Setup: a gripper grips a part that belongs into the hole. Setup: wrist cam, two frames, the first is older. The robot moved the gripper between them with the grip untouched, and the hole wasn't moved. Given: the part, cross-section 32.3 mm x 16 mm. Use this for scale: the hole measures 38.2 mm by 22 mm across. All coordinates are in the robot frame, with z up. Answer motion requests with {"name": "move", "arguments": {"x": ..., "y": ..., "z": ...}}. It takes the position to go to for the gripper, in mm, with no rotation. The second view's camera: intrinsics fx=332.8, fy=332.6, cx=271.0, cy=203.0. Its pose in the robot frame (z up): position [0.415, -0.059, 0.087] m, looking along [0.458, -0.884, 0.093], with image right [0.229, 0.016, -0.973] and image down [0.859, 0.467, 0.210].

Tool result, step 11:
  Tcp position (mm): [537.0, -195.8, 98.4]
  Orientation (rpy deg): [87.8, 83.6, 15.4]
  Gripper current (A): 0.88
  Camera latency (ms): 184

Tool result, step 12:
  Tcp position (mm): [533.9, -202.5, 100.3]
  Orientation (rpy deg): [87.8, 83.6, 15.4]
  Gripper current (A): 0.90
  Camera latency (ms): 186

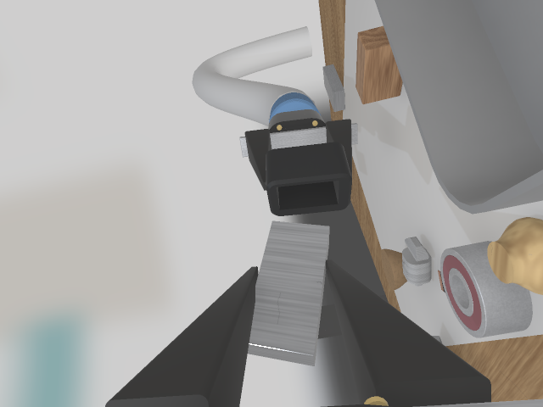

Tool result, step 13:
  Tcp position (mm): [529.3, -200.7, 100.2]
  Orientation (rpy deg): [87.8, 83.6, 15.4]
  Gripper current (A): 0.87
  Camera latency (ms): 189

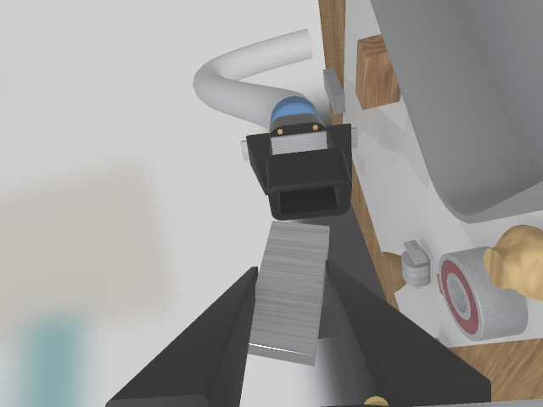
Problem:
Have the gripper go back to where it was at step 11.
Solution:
{"name": "move", "arguments": {"x": 537.0, "y": -195.8, "z": 98.4}}
